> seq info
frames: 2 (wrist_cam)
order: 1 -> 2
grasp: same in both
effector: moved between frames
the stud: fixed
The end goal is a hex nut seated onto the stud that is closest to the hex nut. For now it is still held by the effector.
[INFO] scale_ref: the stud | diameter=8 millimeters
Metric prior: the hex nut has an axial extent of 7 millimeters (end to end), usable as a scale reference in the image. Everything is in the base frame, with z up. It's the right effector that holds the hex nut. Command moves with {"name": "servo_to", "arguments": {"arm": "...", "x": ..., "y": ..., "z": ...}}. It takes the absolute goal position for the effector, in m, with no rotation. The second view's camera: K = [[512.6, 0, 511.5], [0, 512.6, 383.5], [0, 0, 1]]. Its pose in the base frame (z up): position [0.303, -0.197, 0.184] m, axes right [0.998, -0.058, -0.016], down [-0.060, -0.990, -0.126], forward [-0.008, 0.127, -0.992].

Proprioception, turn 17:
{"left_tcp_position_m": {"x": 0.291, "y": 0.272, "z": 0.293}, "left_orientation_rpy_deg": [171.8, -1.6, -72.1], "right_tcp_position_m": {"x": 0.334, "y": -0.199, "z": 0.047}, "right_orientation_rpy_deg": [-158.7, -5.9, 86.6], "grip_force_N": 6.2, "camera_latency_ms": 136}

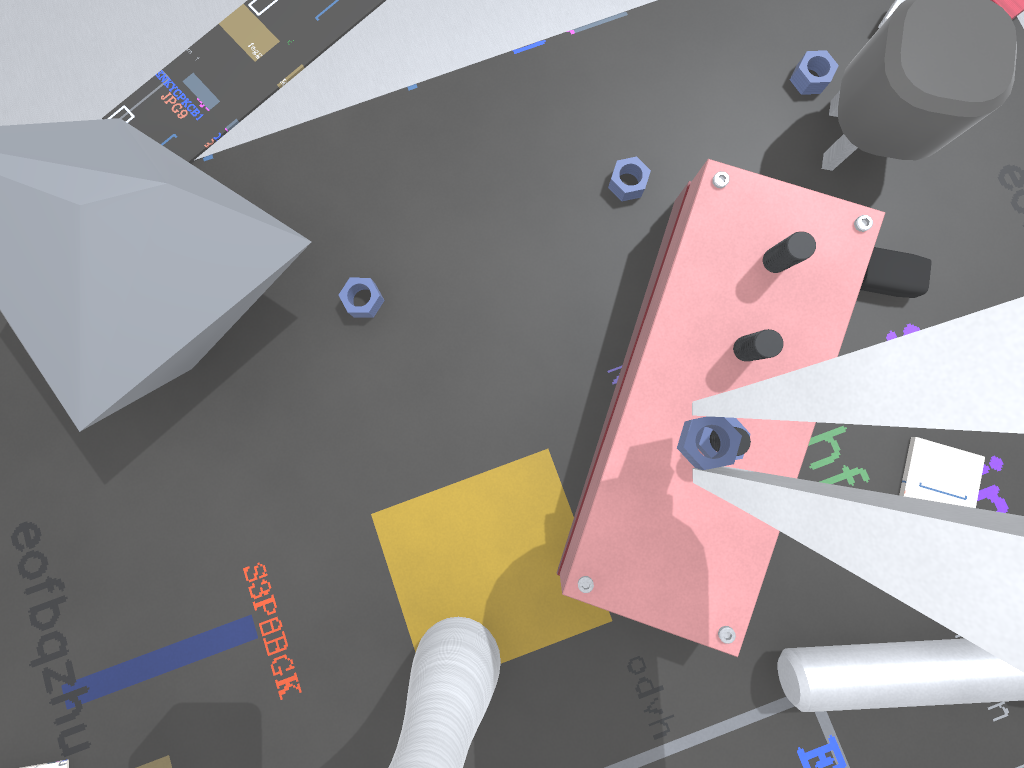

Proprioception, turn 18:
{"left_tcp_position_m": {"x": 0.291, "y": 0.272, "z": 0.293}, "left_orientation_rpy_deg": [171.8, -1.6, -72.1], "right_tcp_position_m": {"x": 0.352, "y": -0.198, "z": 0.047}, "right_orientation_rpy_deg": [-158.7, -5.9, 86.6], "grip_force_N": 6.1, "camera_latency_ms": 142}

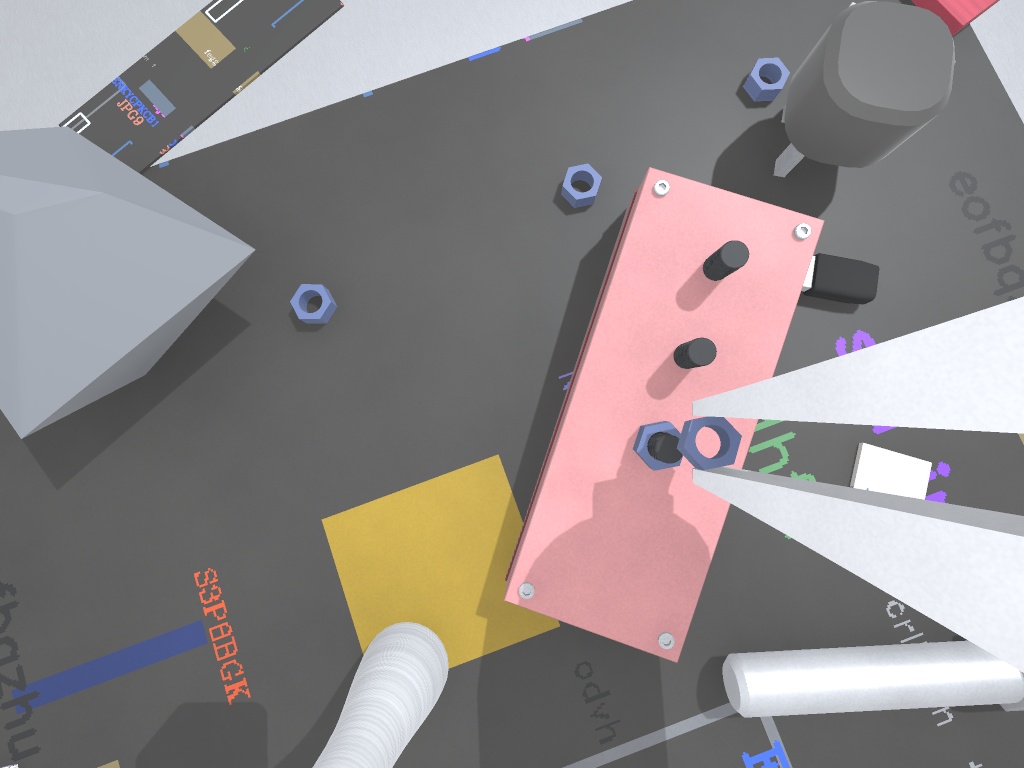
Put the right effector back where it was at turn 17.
{"name": "servo_to", "arguments": {"arm": "right", "x": 0.334, "y": -0.199, "z": 0.047}}
